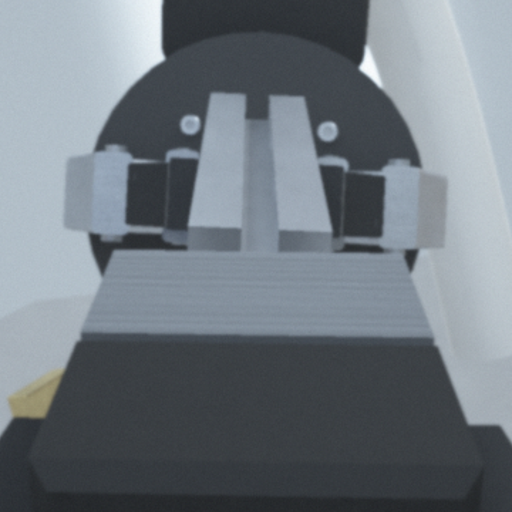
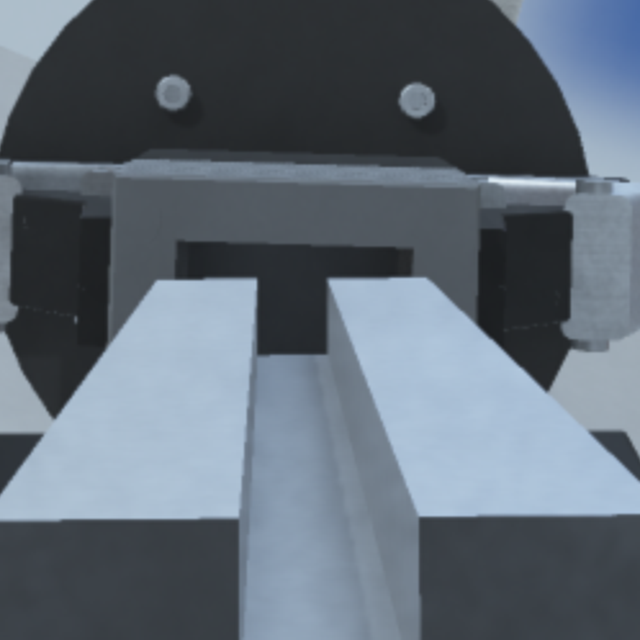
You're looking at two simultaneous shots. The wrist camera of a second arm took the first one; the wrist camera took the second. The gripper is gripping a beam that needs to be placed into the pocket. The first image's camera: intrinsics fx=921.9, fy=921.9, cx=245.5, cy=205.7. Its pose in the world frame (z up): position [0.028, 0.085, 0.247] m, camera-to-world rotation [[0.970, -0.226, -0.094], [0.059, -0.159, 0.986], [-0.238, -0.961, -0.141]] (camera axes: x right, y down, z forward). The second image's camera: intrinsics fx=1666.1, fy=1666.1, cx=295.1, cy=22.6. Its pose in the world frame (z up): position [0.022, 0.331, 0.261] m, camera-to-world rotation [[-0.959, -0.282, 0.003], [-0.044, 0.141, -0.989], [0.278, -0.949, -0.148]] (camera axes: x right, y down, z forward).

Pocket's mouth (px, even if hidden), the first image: [256, 378]
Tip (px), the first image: [256, 293]
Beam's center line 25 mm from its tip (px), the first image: [256, 227]
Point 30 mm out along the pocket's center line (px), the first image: [257, 278]
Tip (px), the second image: [293, 415]
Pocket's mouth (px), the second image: [291, 363]
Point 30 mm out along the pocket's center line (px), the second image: [291, 441]
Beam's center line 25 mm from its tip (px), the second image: [299, 488]
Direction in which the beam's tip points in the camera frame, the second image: [-0.02, 0.06, 1.00]
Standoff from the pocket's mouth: 23.4 mm
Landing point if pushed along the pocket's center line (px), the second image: [292, 358]
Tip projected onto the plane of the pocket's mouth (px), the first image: [255, 374]

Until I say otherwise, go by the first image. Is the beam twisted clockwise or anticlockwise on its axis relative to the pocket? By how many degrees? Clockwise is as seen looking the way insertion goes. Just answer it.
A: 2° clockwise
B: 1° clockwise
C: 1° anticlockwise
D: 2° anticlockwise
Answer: D

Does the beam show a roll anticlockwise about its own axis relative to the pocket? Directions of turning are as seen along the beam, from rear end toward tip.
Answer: Yes

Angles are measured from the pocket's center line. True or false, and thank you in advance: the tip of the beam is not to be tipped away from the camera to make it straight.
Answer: True

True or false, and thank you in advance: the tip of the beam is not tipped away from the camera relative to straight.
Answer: False

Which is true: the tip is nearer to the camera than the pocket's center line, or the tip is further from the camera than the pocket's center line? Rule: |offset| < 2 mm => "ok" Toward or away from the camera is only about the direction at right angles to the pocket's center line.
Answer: ok
